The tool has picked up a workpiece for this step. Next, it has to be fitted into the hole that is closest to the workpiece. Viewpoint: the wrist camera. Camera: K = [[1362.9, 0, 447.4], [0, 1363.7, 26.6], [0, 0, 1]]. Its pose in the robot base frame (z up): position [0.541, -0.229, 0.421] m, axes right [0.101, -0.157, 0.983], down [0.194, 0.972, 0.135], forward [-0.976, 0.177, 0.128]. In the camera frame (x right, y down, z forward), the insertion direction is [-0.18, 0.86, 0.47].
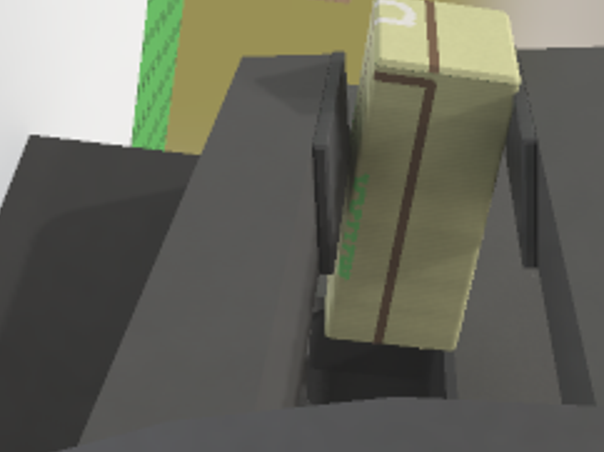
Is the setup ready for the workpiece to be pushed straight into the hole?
Yes. It's lined up and straight, so guide it straight in.

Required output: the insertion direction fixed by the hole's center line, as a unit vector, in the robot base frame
[-0.31, 0.95, 0.00]

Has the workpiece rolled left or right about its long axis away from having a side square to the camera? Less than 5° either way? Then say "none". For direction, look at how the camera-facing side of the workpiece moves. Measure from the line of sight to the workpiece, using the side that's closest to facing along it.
right

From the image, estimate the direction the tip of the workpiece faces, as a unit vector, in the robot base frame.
[-0.31, 0.95, 0.00]

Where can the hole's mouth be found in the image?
x=378, y=354

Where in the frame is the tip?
x=389, y=303

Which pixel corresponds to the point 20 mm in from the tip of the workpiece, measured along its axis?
x=414, y=183

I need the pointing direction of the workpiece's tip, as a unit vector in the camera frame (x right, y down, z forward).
[-0.18, 0.86, 0.47]

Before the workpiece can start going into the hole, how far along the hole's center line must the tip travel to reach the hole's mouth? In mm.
9.1 mm

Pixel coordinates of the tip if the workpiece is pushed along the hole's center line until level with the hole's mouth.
x=378, y=354

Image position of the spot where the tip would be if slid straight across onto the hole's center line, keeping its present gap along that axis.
x=389, y=303
